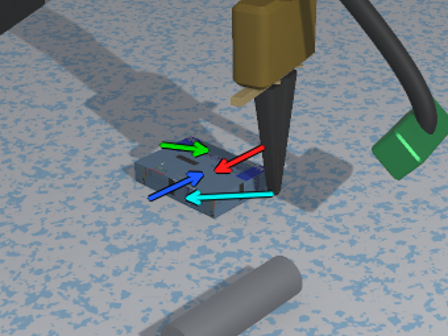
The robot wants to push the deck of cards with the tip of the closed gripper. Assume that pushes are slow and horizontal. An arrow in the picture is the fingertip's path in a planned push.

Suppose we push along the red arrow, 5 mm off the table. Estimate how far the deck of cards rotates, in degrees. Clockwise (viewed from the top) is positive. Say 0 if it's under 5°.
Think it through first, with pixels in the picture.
The push goes from (262, 147) to (217, 170).
In the picture, it goes mostly left.
The center of mass is at (201, 174). Projected to the push's height, it's at (201, 179).
The push's line passes through the center of mass.
Pushing left, through the center of mass, slides it with almost no turn.
Answer: 0
